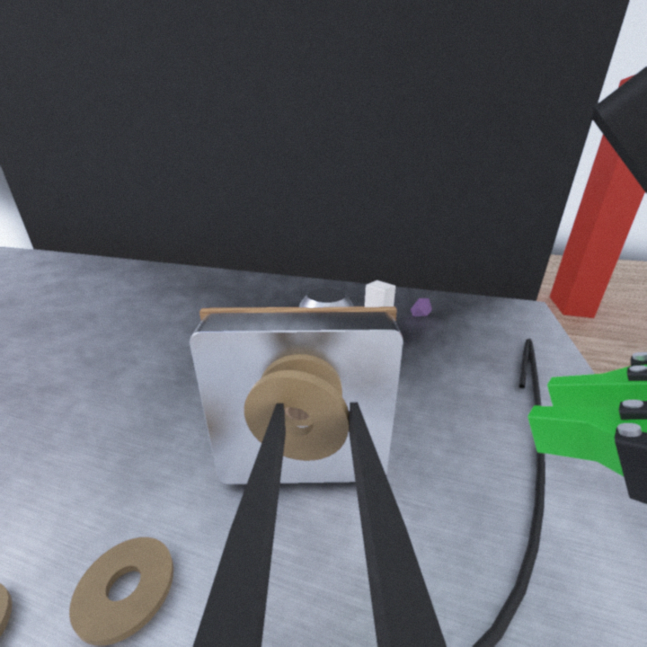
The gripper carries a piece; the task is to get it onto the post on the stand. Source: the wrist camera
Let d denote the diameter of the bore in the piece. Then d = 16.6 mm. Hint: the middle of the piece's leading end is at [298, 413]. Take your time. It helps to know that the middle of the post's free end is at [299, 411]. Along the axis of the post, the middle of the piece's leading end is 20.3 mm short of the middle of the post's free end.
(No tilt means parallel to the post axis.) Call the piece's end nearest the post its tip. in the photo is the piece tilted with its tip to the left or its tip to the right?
right
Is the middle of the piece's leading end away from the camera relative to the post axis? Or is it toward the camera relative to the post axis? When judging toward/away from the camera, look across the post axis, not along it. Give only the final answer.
toward
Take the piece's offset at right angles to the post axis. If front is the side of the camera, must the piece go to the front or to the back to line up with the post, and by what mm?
To the back, 17.0 mm.
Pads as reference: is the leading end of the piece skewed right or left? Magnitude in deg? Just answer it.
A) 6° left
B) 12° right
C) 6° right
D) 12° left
B
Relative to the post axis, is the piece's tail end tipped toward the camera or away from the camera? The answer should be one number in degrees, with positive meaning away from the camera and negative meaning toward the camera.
1
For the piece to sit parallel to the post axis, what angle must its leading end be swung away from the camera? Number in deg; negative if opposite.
1
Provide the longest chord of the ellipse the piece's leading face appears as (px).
105
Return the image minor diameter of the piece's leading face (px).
77
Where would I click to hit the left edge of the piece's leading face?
[248, 403]
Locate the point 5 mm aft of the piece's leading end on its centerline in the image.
[295, 421]
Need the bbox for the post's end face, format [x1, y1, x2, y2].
[288, 402, 310, 420]
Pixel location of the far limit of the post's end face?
[298, 420]
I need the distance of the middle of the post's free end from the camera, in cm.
18.8 cm
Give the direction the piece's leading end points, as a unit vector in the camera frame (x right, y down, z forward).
[0.19, -0.45, 0.87]
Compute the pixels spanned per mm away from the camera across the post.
1.4
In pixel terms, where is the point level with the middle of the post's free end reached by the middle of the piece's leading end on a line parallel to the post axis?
[299, 386]
